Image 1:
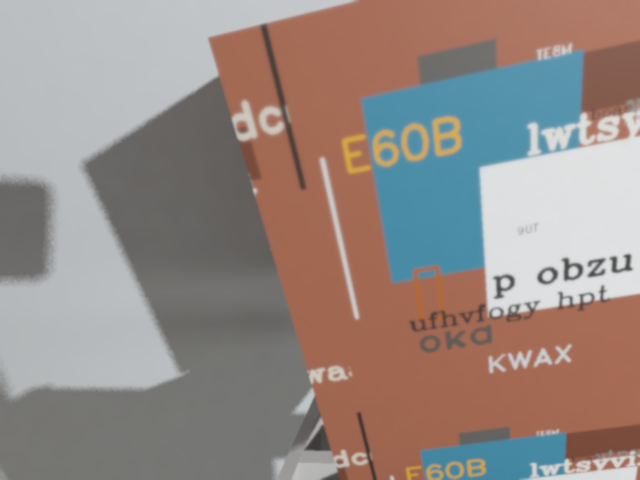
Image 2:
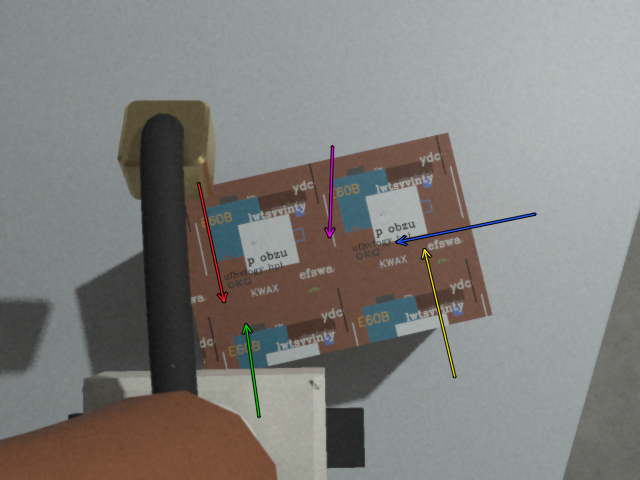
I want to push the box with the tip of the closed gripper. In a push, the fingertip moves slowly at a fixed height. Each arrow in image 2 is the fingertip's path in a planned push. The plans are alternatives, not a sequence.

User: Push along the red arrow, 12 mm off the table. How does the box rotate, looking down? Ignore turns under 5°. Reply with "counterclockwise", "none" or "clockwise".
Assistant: counterclockwise

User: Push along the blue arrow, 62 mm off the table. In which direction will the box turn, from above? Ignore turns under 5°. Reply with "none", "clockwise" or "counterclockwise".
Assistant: none

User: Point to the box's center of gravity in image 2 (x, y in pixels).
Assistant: (328, 259)
